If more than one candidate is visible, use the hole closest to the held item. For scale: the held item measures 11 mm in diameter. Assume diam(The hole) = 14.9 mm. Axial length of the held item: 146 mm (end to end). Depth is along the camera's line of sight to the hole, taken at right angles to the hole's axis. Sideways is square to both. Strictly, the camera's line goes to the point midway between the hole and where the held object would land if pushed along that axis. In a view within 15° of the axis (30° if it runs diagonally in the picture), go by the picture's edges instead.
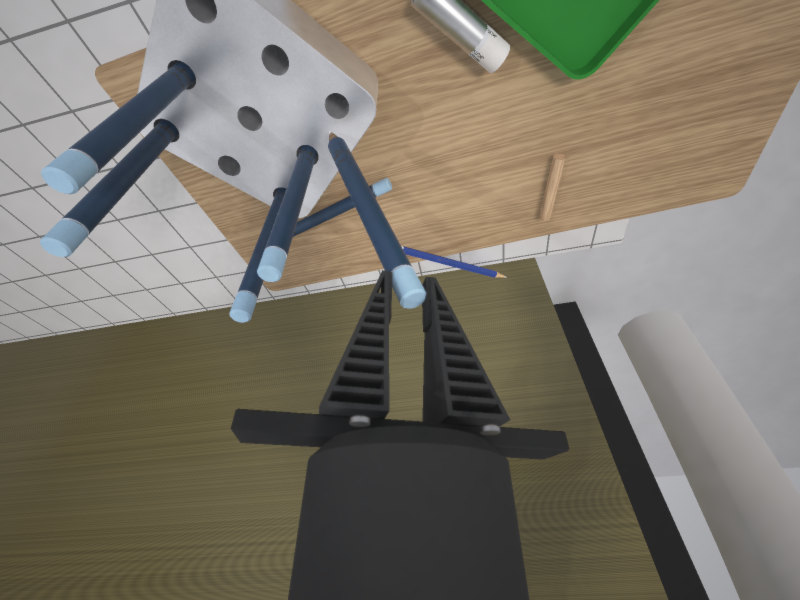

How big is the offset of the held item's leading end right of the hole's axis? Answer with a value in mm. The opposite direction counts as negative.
-0.2
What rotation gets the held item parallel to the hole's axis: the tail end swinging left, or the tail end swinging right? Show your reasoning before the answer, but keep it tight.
Leading end at x=329, y=131
50 mm back along its center line: x=350, y=172
If it were straight, that would be at x=319, y=173
The difference has a component of 30.0 px right
At about 1.92 px/mm, that's 30.0 / 1.92 = 15.6 mm
Its tail end leans asin(15.6 / 50) = 18° that way, so its leading end points left
Final answer: Left
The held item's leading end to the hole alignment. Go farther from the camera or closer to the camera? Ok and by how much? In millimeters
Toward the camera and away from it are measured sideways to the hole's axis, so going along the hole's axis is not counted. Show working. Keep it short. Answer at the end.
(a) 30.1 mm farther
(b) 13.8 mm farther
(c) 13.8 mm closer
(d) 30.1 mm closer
Leading end at x=329, y=131, hole at x=336, y=106
Gap along the axis ≈ 6.2 mm
Pushed straight in, it lands at x=331, y=127
Its miss has a component of 22.0 px farther from the camera
Scale that way ≈ 1.6 px/mm
Offset = 22.0 / 1.6 = 13.8 mm
Final answer: c
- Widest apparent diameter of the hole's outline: 27 px
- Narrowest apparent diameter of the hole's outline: 23 px
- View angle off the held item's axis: 26°
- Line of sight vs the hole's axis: 22°
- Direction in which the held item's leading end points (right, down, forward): [-0.34, -0.73, 0.59]
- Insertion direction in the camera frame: [-0.01, -0.75, 0.66]
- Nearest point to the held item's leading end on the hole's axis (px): x=335, y=110
